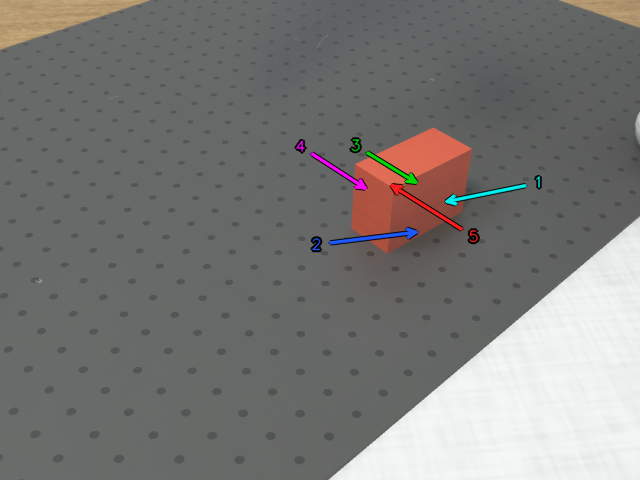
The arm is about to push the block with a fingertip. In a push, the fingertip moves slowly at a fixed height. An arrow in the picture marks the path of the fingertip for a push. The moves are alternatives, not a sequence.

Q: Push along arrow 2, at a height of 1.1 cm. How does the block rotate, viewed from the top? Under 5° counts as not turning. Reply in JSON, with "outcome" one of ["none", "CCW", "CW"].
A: {"outcome": "CCW"}

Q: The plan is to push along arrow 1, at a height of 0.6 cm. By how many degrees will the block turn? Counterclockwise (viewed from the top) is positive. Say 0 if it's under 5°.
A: 0
